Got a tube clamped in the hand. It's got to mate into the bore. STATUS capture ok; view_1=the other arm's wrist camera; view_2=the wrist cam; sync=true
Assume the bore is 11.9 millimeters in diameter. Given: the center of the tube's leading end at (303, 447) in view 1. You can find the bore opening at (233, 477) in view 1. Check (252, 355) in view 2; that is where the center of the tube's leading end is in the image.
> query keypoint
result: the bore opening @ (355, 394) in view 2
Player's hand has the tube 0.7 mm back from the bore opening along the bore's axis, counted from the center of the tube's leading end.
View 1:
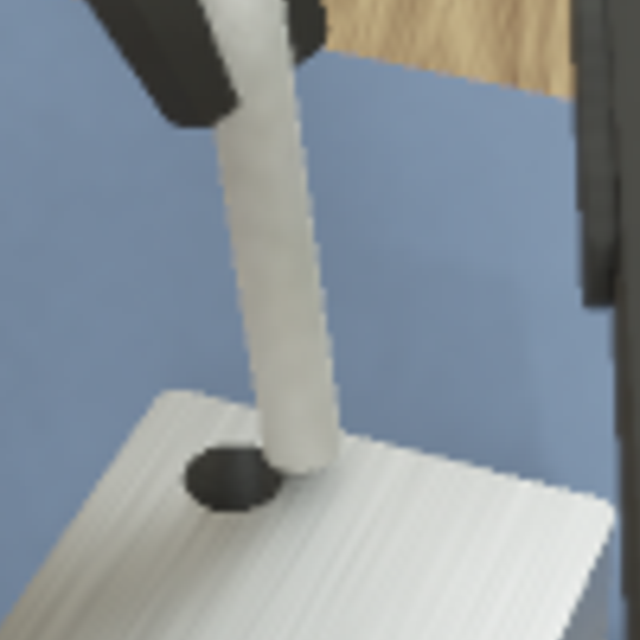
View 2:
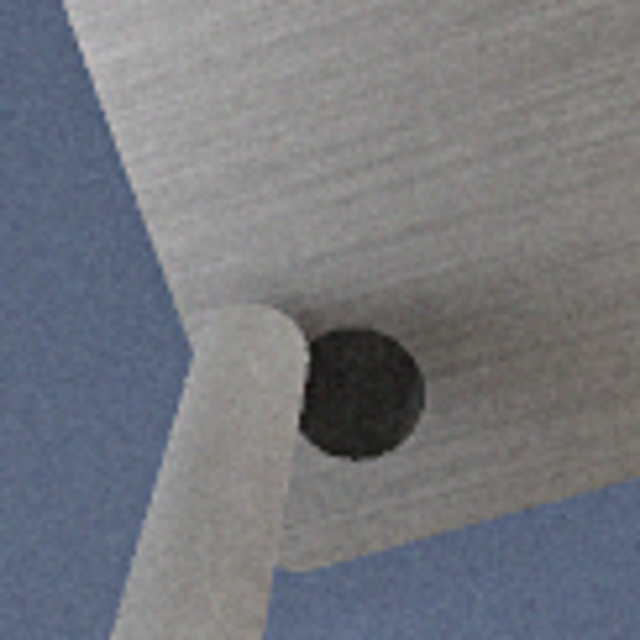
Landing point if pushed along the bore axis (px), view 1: (303, 452)
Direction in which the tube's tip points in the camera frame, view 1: [0.08, 0.91, 0.41]
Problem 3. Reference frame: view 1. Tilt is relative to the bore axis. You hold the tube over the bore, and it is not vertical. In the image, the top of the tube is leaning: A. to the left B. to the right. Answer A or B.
A
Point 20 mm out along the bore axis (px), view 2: (345, 474)
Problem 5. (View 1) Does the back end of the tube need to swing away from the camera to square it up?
No
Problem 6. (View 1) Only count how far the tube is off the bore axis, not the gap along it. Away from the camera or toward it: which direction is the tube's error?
Away from the camera.
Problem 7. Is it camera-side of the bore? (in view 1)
No.
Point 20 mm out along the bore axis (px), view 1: (225, 351)
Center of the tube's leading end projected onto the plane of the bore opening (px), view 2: (253, 353)
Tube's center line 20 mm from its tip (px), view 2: (228, 462)
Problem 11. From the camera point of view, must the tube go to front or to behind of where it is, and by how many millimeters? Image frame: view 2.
To behind, 2 mm
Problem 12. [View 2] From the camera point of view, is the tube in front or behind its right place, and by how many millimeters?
In front, 2 mm
